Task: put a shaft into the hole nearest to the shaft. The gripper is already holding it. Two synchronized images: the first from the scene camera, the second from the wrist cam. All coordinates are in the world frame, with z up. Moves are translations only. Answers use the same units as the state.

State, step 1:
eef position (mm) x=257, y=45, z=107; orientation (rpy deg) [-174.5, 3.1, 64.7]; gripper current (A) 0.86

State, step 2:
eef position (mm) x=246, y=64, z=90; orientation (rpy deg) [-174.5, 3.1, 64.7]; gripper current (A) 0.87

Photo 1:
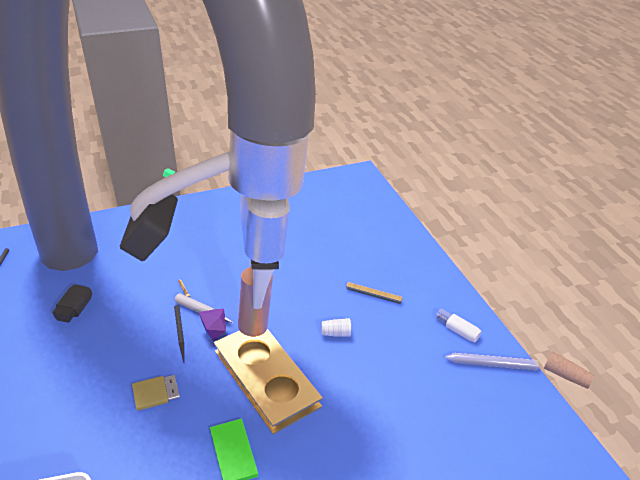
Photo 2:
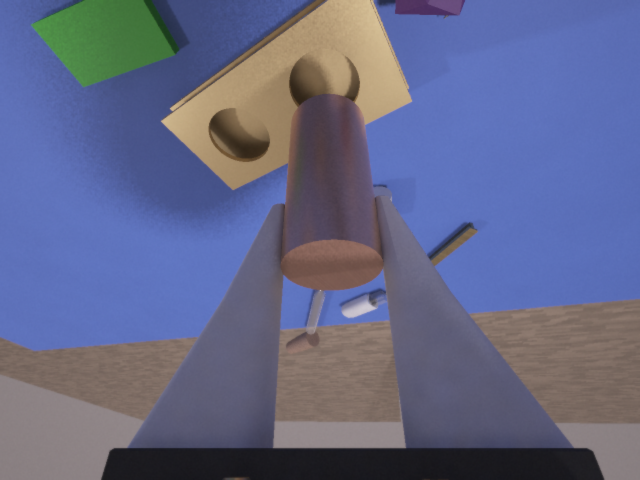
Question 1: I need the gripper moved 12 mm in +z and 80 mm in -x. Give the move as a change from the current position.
x=-80, y=0, z=12
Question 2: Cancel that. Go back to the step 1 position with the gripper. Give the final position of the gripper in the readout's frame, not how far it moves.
x=257, y=45, z=107
